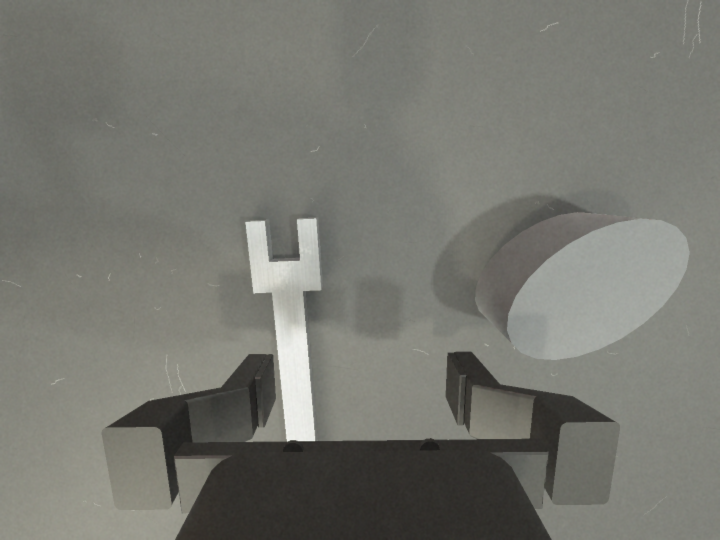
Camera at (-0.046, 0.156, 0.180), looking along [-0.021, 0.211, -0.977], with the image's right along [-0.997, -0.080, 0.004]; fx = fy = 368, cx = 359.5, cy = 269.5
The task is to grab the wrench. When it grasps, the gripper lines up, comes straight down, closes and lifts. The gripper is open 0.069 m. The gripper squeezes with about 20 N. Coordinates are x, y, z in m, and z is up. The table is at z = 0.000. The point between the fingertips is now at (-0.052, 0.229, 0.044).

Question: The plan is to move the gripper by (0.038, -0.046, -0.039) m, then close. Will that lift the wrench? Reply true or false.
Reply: true
